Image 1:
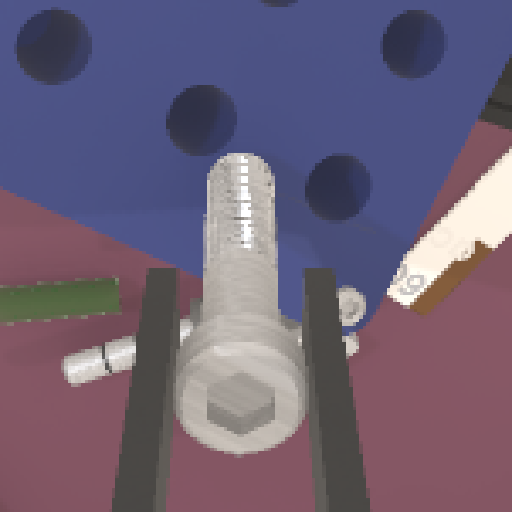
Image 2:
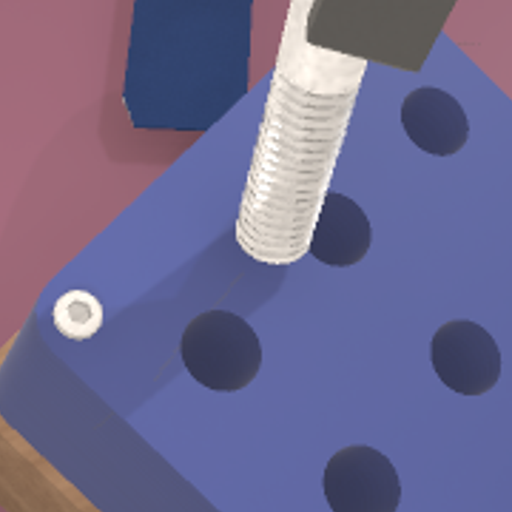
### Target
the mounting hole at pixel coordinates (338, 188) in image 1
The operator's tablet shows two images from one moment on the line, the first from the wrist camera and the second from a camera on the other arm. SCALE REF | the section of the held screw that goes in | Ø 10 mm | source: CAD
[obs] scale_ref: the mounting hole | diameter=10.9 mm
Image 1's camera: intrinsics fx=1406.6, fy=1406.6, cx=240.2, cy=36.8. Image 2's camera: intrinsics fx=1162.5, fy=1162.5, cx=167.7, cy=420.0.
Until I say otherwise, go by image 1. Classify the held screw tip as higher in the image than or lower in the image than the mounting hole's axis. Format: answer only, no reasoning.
Higher
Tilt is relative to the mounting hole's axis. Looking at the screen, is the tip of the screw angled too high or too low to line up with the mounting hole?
Too high
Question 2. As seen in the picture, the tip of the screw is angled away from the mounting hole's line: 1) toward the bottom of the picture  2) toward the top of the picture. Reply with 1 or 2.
2
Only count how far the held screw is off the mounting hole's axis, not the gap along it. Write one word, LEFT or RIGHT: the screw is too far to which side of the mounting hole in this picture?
LEFT
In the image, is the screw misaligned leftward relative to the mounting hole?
Yes
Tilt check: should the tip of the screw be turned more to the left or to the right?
left
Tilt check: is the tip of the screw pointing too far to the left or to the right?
right
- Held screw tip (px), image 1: [240, 180]
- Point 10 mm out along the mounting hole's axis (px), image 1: [363, 205]
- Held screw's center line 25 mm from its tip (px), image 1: [240, 269]
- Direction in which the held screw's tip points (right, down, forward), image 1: [0.00, -0.38, 0.92]
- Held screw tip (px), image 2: [272, 237]
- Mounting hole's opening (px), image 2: [221, 350]
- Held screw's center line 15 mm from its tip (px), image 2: [296, 151]
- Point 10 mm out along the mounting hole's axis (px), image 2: [249, 325]
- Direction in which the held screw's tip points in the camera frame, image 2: [-0.12, 0.56, 0.82]
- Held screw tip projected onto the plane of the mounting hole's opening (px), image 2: [266, 243]
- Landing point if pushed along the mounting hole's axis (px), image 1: [236, 177]
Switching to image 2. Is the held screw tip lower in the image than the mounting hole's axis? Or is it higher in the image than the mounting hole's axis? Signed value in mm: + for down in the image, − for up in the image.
-15.5
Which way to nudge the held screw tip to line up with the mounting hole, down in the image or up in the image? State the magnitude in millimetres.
15.5 mm down
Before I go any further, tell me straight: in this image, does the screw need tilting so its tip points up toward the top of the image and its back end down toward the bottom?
Yes
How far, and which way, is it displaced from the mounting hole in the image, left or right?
6.5 mm right
